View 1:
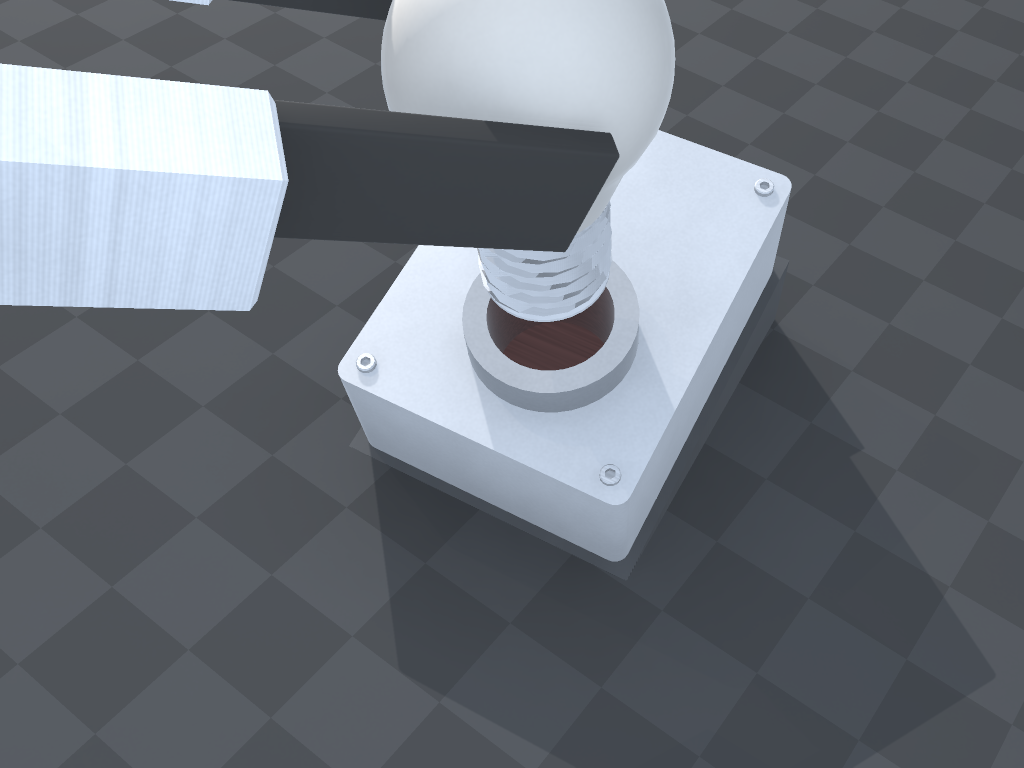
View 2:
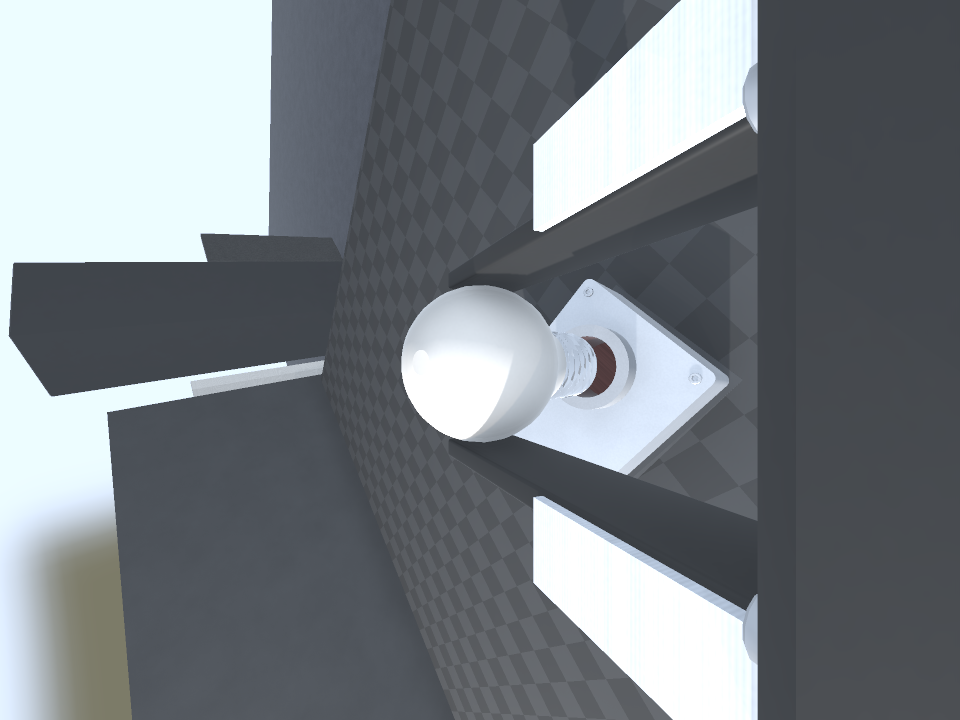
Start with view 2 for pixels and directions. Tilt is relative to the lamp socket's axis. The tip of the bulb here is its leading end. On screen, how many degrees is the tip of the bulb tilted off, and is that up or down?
3°, up
